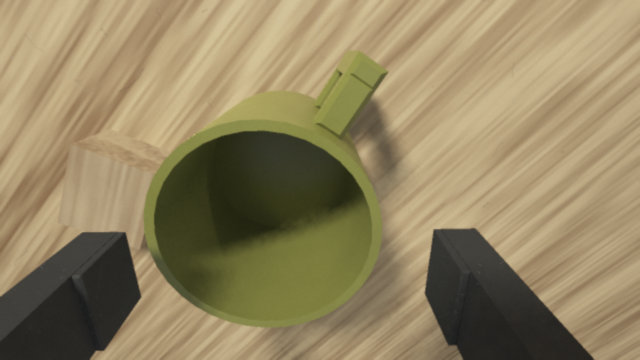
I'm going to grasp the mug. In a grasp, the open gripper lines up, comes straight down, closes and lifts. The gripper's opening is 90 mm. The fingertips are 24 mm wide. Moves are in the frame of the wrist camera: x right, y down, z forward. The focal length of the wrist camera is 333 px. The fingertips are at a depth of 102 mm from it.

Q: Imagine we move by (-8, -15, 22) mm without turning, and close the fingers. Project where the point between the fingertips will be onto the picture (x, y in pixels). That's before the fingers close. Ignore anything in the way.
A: (267, 208)

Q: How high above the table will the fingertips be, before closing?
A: 68 mm

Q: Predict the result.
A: It's held firmly, and lifts cleanly.

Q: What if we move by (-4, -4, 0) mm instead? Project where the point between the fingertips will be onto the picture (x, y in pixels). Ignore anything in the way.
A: (269, 252)
